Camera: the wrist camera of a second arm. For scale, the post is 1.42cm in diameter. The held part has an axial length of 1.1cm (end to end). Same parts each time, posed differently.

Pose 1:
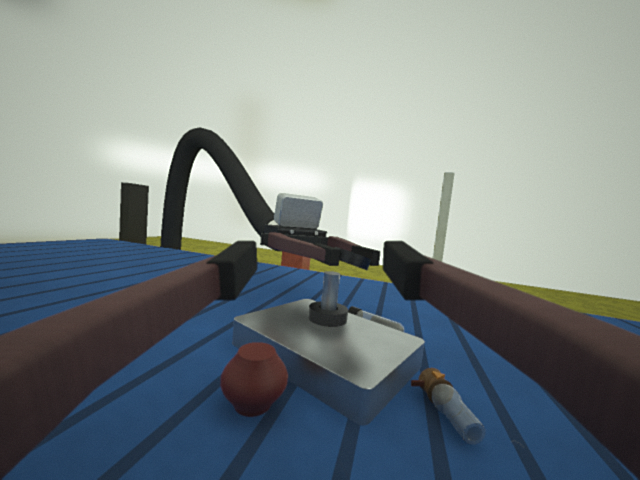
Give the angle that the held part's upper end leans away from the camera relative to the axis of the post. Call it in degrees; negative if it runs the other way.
+9
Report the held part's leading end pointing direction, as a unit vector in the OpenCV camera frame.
[-0.34, 0.94, -0.04]

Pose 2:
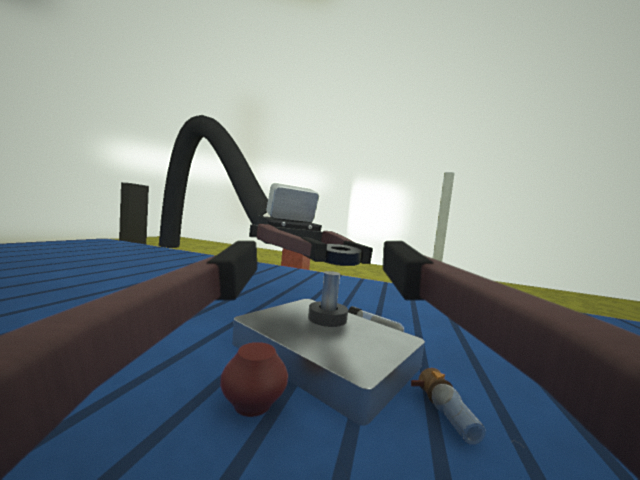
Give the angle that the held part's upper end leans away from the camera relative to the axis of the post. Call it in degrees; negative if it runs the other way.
-5
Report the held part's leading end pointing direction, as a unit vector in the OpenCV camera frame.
[-0.10, 0.98, 0.17]

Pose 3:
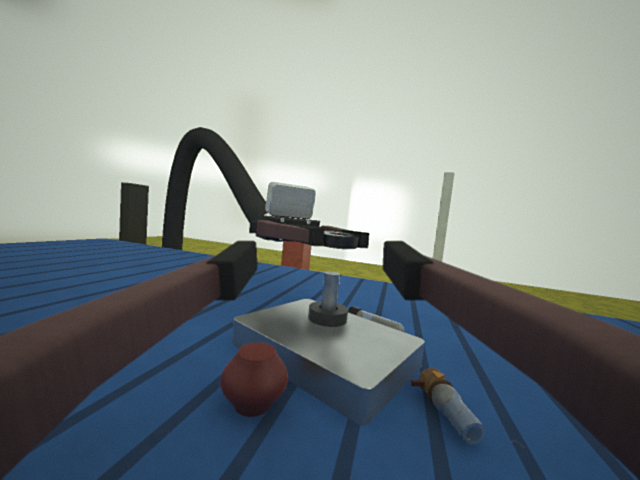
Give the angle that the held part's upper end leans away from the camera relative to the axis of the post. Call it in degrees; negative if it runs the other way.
-2
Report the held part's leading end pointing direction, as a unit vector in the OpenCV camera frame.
[-0.10, 0.99, 0.12]

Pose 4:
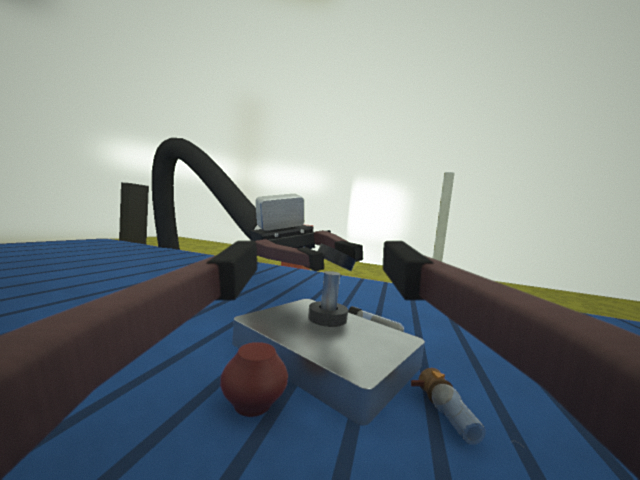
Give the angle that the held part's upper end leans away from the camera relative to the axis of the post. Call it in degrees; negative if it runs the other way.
+11
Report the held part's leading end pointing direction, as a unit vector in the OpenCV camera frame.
[-0.44, 0.90, -0.08]

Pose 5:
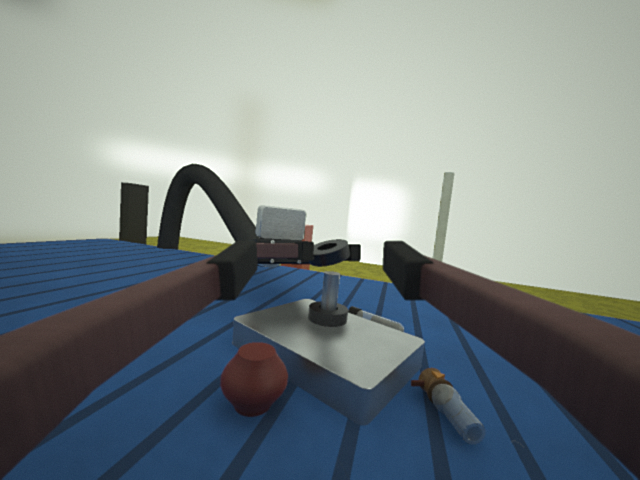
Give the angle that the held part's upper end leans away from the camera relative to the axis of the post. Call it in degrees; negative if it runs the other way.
-12
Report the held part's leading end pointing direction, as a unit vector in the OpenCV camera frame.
[0.23, 0.94, 0.27]

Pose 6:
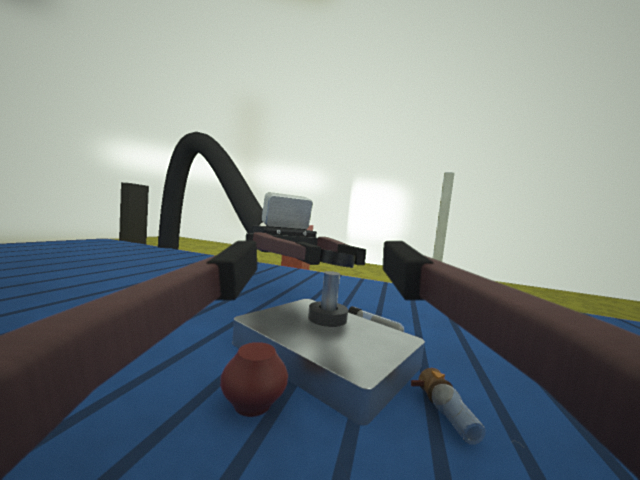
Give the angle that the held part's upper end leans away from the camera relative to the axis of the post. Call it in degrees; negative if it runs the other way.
+6
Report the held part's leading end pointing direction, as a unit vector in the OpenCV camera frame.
[-0.19, 0.98, -0.01]

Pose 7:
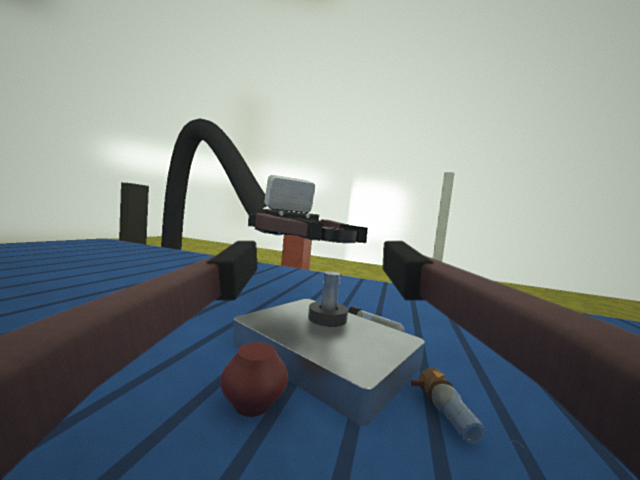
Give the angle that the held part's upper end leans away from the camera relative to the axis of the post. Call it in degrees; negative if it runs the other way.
0
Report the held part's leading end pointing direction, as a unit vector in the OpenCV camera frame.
[-0.10, 0.99, 0.09]

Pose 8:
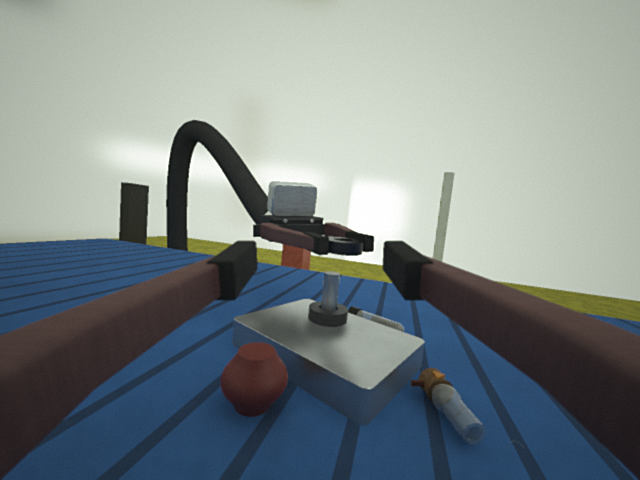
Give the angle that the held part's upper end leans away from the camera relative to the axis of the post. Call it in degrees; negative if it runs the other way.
-3
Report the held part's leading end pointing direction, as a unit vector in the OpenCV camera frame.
[-0.10, 0.99, 0.13]
